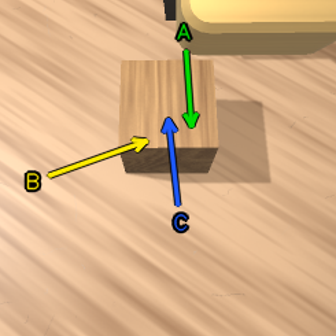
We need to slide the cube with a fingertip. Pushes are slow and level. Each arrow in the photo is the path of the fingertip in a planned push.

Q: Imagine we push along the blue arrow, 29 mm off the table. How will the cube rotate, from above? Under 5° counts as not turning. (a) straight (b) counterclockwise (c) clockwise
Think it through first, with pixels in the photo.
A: The push goes from (177, 204) to (168, 120).
In the photo, it goes mostly up.
The center of mass is at (167, 119). Projected to the push's height, it's at (167, 111).
The push's line passes through the center of mass.
Pushing up, through the center of mass, slides it with almost no turn.
Answer: a
